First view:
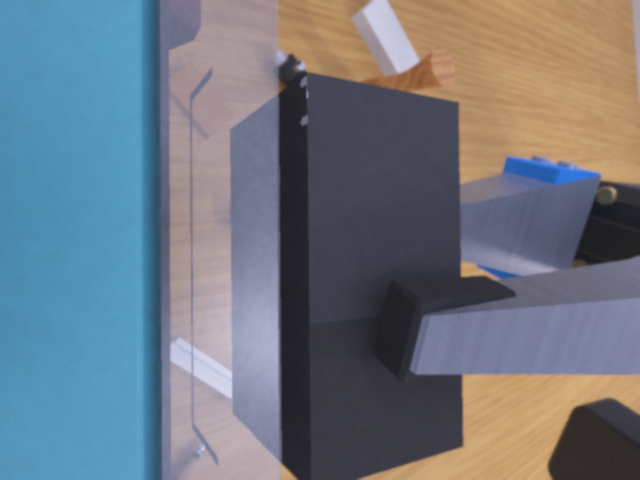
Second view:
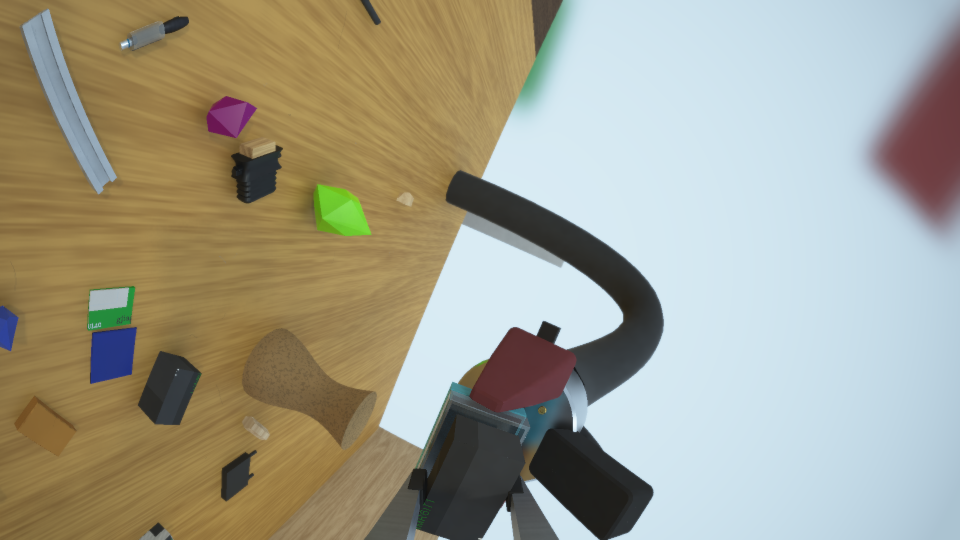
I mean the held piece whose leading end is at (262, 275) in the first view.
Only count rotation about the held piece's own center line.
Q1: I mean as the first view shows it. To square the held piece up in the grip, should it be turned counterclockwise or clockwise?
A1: Clockwise
